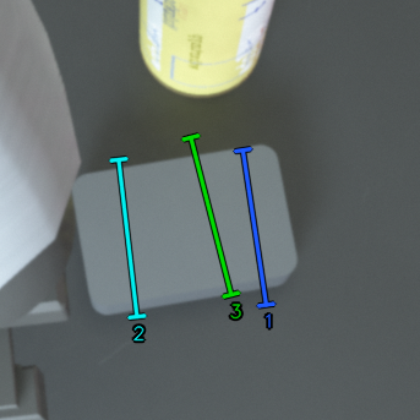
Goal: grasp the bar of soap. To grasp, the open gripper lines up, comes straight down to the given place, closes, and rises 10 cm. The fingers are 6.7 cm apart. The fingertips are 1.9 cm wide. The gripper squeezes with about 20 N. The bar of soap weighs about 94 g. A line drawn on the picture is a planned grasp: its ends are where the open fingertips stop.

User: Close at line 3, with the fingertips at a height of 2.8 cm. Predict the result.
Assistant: The fingers miss it, and close on air.
